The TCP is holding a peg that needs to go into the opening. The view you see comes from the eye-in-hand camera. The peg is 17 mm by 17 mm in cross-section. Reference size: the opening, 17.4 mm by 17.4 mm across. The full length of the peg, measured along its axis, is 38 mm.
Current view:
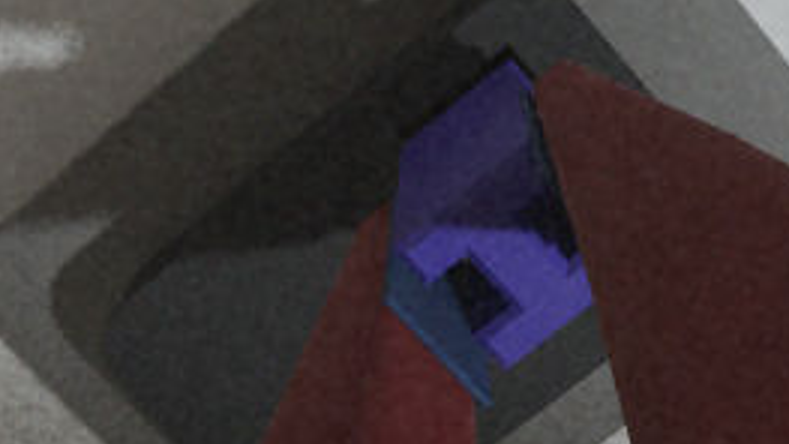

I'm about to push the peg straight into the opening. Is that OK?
Yes. It's lined up and straight, so slide it straight in.
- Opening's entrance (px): (498, 140)
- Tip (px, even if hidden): (500, 151)
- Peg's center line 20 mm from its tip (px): (508, 203)
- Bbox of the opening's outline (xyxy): [404, 55, 591, 223]
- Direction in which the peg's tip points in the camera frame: [0.02, -0.19, 0.98]
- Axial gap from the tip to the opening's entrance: 5 mm
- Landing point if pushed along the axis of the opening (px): (498, 141)
